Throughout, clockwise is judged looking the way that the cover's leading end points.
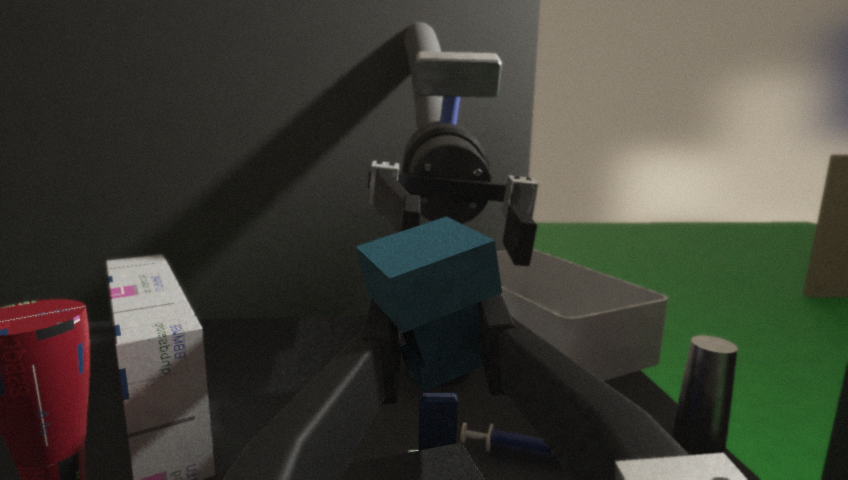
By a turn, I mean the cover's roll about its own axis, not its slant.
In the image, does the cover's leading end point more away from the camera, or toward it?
Away

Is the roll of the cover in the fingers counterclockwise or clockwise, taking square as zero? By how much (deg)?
23° counterclockwise
